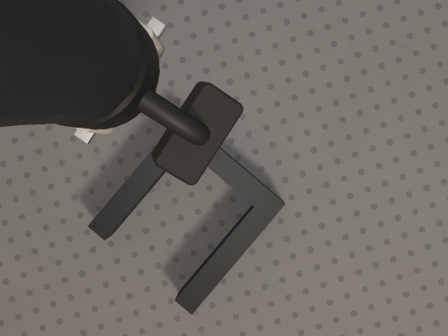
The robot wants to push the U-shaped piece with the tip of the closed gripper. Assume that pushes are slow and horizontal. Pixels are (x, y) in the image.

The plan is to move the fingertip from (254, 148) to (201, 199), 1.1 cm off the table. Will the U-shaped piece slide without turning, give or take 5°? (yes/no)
yes
